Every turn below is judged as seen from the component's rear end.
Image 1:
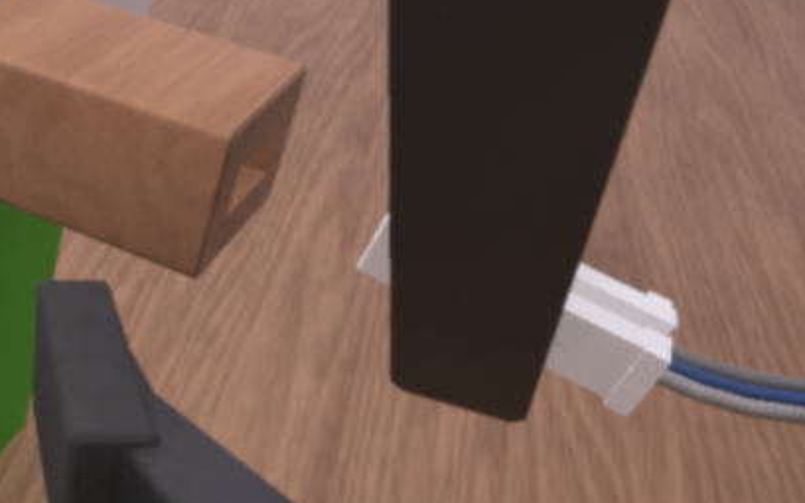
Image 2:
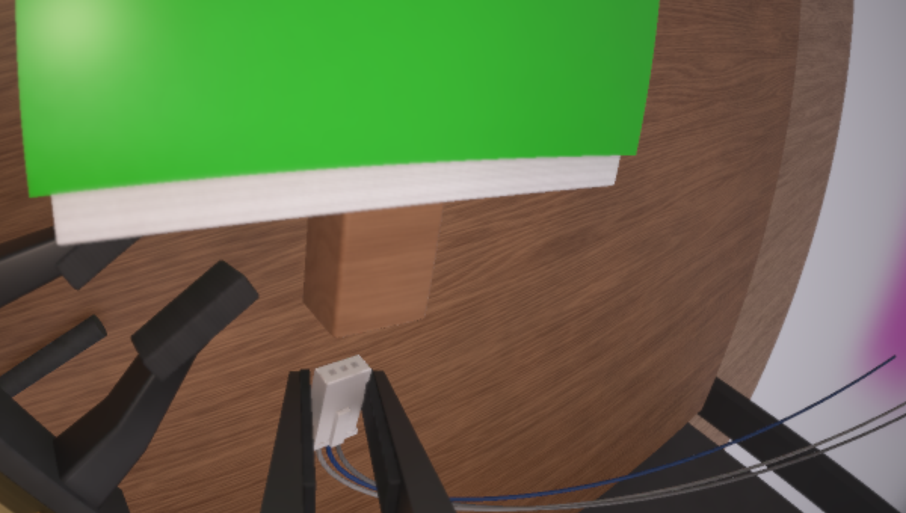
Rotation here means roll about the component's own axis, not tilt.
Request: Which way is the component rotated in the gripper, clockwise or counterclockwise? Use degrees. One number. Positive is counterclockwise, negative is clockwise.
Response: -28

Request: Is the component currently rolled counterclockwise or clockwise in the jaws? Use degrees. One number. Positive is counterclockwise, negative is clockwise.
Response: -28
